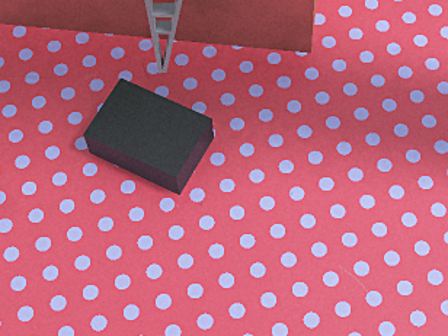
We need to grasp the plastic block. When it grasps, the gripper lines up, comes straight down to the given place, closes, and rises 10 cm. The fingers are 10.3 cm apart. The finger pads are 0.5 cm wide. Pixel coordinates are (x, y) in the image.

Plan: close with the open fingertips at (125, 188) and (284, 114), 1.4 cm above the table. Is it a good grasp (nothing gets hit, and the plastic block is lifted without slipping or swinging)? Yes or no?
No
